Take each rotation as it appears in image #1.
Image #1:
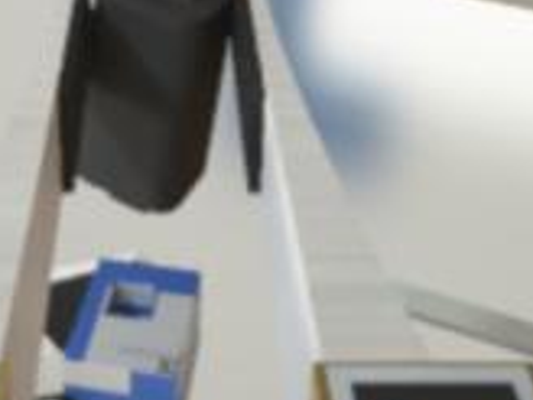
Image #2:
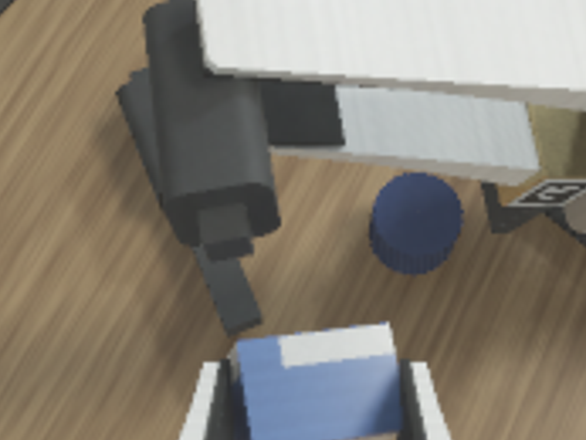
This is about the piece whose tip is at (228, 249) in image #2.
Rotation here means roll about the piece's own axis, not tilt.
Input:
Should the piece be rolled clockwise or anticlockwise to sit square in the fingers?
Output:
Anticlockwise
